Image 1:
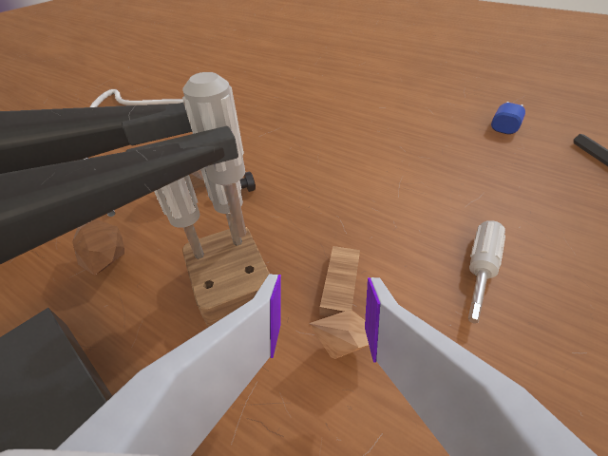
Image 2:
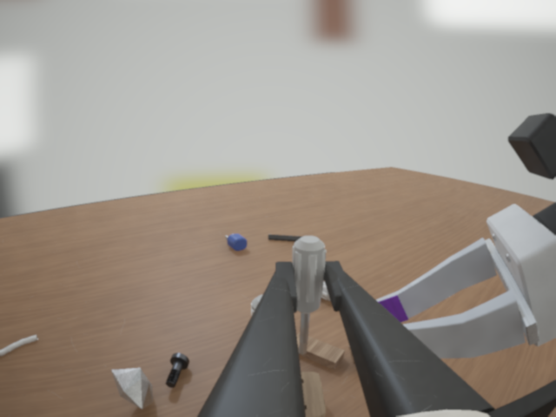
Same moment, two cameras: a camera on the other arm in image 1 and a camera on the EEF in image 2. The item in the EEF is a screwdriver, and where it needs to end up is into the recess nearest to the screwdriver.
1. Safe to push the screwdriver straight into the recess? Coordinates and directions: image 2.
Yes. It's lined up and straight, so push it straight in.
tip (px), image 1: (241, 234)
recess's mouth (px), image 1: (249, 269)
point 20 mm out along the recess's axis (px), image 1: (243, 245)
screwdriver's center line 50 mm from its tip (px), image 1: (220, 145)
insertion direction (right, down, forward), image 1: [0.02, 0.70, 0.72]
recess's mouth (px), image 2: (300, 381)
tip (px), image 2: (302, 352)
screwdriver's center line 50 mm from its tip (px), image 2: (307, 284)
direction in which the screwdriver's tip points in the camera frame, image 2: [0.00, 0.96, 0.27]
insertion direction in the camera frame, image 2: [0.00, 0.96, 0.26]
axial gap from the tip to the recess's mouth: 28.6 mm
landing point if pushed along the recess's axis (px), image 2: (300, 381)
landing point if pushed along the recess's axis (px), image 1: (249, 269)
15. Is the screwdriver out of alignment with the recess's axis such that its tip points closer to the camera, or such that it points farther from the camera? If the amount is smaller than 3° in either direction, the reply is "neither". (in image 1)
neither
